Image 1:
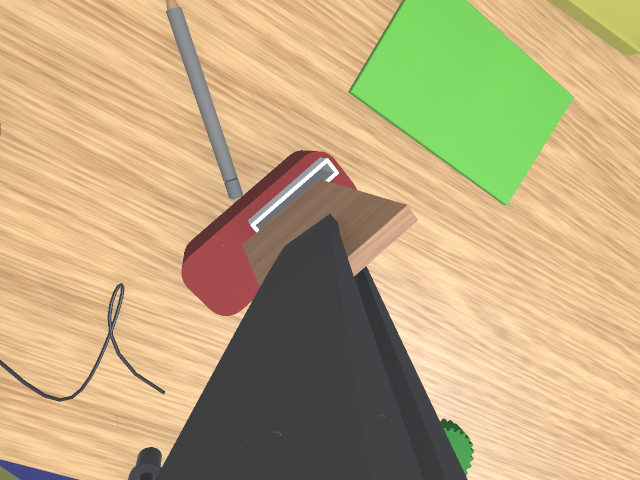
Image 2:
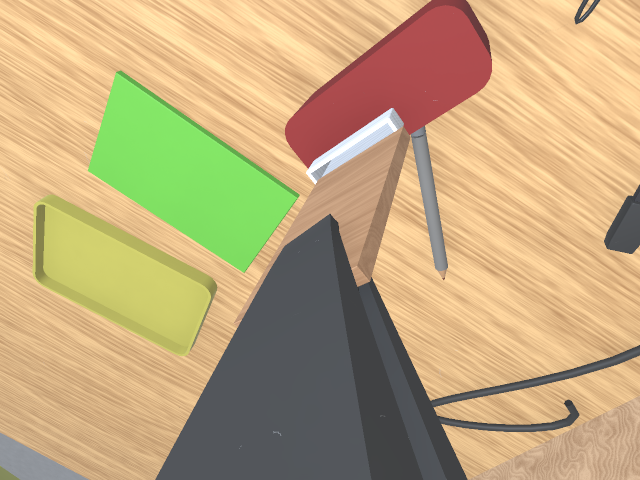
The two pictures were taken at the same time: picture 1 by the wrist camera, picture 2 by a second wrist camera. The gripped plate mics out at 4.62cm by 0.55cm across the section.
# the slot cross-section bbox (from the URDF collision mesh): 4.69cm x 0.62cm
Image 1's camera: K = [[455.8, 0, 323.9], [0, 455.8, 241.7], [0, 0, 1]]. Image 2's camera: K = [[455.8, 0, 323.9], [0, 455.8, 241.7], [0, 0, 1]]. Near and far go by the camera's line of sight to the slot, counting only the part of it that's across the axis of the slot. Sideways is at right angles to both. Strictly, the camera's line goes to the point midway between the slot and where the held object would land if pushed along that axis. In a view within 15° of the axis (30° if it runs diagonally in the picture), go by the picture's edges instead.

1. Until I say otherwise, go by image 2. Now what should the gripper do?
Move the gripped plate 5.5 mm to the left and 8.6 mm further from the camera. Then push it straight in.
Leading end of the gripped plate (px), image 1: [284, 216]
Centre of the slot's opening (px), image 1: [295, 198]
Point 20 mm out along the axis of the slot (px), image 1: [304, 203]
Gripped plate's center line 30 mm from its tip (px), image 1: [297, 227]
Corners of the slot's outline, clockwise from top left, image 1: [255, 225], [327, 162], [334, 172], [263, 234]
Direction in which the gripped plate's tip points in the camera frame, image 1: [-0.26, -0.20, 0.95]
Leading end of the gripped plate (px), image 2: [362, 159]
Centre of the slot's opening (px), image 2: [350, 154]
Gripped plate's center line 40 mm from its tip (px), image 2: [341, 204]
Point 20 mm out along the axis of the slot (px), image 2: [341, 173]
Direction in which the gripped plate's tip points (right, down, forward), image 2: [0.26, -0.56, 0.79]
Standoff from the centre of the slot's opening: 16.1 mm
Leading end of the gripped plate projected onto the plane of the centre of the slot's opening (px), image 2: [368, 144]
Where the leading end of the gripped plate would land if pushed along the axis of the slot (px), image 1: [278, 211]
